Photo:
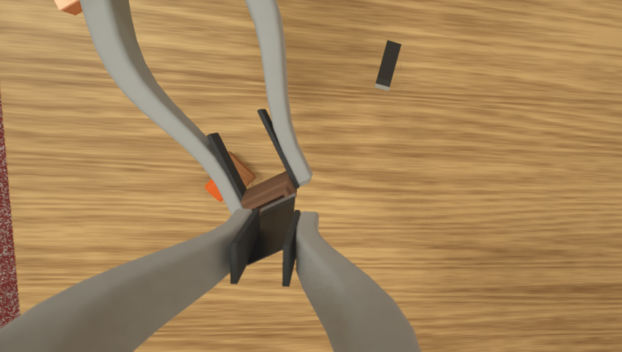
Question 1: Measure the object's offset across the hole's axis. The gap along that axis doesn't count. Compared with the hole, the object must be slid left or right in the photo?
Left
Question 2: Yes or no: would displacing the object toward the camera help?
No
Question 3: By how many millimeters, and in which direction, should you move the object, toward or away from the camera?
3 mm away from the camera
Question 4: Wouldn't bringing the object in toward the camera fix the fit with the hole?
No
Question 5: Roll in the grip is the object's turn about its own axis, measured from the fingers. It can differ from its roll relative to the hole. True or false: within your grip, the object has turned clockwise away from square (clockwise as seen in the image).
False
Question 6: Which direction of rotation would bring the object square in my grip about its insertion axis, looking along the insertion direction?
Clockwise
